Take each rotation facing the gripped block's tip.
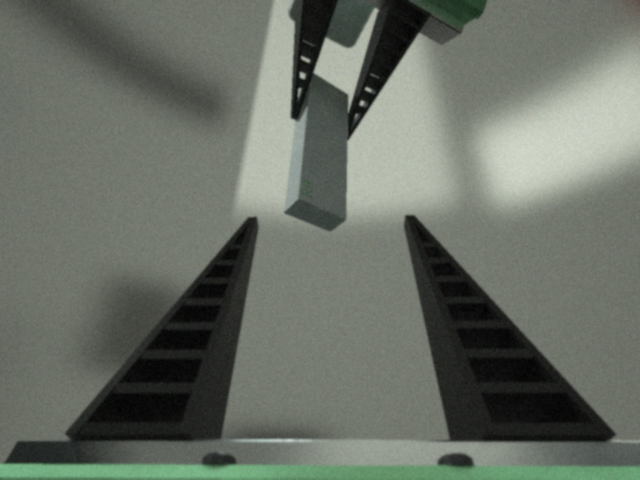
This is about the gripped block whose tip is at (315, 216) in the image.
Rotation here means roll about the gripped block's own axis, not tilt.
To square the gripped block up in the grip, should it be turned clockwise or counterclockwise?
counterclockwise
